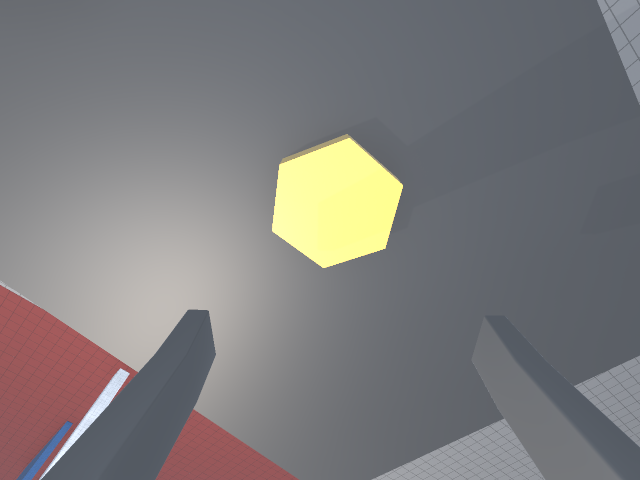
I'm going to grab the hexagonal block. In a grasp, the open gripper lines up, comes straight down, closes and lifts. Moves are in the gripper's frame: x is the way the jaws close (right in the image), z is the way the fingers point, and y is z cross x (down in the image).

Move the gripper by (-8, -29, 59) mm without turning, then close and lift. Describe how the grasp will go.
It's held firmly, and lifts cleanly.

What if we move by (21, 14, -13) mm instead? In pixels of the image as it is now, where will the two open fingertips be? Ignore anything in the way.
(265, 389) and (543, 395)

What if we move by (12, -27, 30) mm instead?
(254, 238) and (490, 242)

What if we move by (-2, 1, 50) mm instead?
(238, 269) and (432, 273)
